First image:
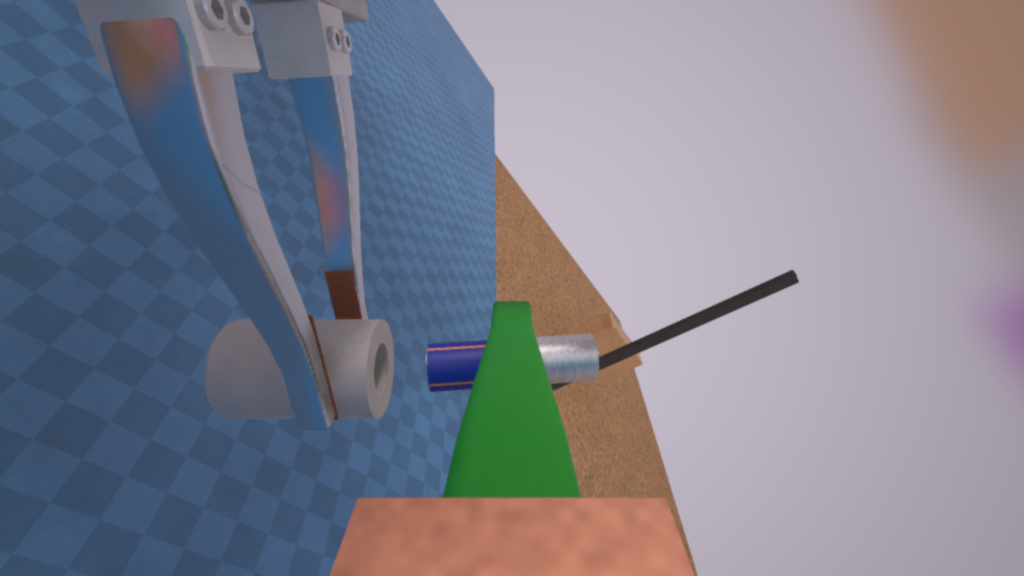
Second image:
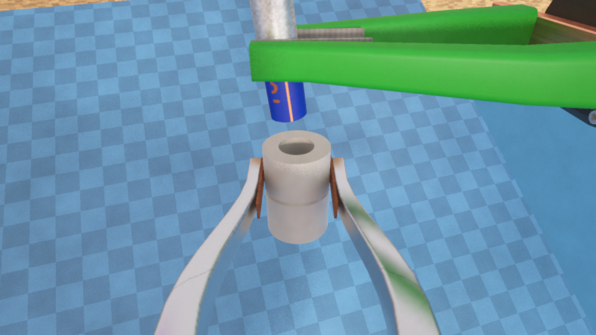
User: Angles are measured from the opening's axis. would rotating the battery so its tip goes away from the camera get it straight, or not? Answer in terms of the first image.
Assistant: yes

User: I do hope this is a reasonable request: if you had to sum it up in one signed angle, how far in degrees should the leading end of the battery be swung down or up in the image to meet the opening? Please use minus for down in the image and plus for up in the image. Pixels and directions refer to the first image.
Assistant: +3.8°

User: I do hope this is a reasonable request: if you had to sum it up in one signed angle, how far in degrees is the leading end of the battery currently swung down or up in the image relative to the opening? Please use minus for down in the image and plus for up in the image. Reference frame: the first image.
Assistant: -3.8°

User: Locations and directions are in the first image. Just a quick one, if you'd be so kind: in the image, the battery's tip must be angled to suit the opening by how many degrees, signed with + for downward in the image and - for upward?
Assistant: -3.8°

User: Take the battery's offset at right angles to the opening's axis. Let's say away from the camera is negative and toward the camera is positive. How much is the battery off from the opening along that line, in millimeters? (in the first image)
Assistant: -3 mm

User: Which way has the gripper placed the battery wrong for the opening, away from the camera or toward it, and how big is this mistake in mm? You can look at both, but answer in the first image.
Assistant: Away from the camera, 3 mm.

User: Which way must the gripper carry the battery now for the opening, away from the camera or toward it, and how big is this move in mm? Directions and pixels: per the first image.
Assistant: Toward the camera, 3 mm.
